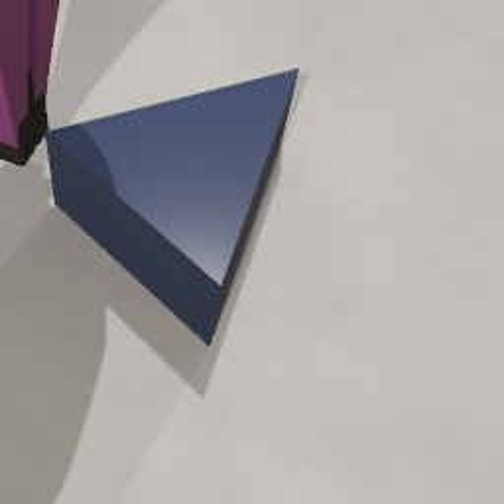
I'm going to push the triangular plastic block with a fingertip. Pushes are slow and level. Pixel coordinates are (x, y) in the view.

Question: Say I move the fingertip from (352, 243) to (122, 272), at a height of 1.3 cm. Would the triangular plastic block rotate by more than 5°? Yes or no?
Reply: Yes
